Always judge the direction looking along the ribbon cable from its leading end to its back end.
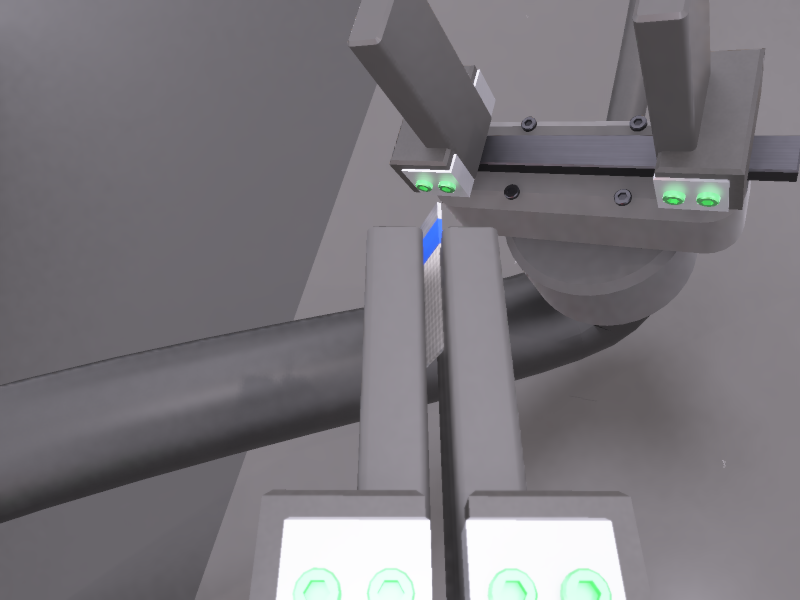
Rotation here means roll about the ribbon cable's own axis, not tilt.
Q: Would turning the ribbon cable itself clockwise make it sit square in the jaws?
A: yes

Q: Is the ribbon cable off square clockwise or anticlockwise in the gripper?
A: anticlockwise
